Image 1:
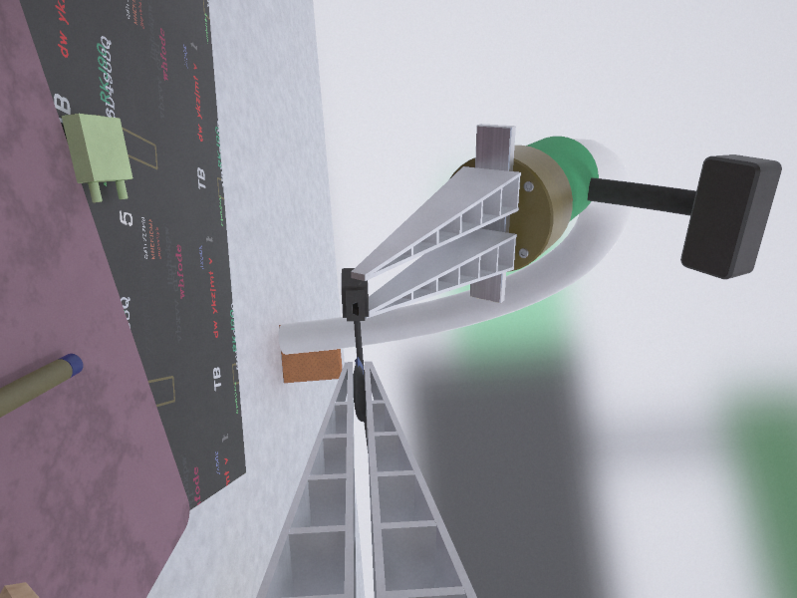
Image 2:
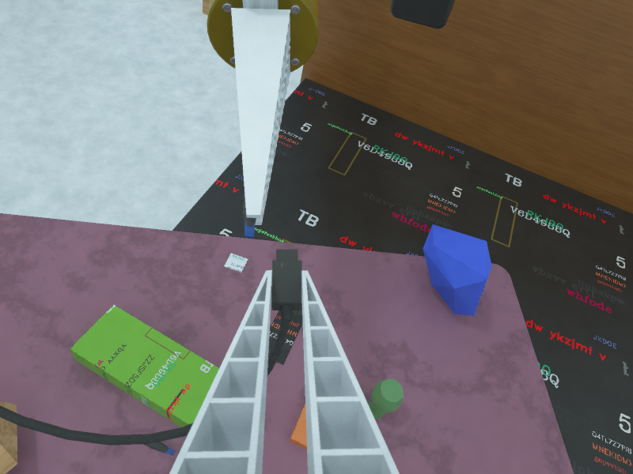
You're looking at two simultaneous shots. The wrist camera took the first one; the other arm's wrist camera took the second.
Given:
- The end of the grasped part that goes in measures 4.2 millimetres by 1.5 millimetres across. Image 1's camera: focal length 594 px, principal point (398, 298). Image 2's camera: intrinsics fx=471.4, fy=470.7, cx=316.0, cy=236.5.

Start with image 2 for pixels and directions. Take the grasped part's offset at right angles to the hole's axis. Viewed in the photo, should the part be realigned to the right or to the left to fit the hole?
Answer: Right
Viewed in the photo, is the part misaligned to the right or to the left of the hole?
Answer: Left
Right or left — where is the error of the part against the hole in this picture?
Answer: Left
